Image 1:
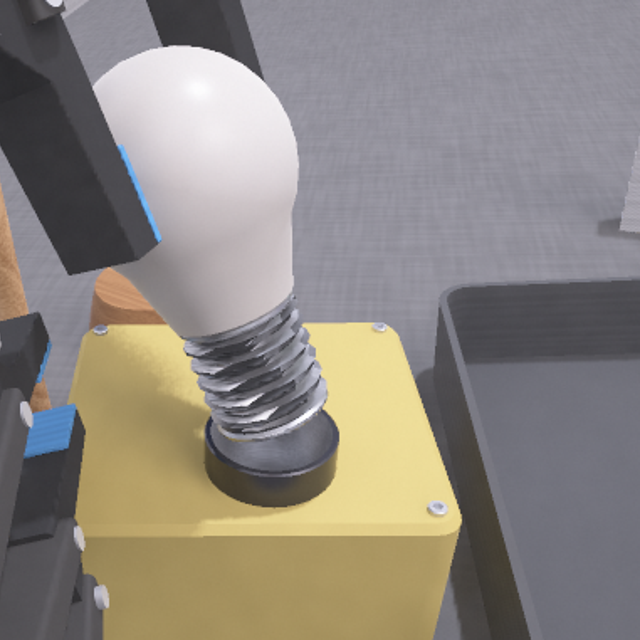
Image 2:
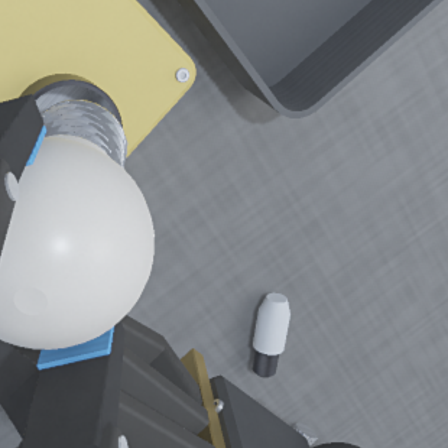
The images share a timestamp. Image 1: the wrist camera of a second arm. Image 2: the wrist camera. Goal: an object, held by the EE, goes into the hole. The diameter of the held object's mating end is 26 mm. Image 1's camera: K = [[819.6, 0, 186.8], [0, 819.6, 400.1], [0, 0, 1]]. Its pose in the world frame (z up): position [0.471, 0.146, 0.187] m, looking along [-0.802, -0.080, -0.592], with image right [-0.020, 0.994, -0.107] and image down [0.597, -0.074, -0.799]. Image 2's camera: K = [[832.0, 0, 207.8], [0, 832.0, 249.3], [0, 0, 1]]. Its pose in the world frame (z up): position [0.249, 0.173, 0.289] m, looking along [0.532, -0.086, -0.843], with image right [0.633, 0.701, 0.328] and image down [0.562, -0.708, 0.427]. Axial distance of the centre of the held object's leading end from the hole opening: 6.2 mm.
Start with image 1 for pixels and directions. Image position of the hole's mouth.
x=271, y=430

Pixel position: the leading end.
x=273, y=411

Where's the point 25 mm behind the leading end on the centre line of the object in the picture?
x=233, y=309

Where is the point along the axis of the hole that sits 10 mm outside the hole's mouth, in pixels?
x=273, y=394

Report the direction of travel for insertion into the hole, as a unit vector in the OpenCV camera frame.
[0.02, 0.80, 0.60]

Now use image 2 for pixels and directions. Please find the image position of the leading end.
x=79, y=143

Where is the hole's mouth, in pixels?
x=70, y=134

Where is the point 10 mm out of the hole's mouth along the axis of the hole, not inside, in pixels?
x=80, y=144

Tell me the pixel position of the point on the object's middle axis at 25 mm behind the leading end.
x=67, y=183

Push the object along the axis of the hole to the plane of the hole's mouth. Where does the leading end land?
x=74, y=137

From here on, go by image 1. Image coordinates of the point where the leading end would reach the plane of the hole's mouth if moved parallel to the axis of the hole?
x=272, y=433

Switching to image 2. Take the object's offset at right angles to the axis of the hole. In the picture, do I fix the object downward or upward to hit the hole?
Fix it upward in the picture.

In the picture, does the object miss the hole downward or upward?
It misses downward in the picture.

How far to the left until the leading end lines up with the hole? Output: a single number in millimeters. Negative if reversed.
0.9

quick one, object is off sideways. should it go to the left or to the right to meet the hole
to the left

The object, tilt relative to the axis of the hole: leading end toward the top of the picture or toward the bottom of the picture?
Up

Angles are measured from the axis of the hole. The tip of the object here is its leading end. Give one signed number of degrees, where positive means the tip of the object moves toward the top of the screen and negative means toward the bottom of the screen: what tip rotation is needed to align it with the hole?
-7

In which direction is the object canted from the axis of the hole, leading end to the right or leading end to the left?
Right
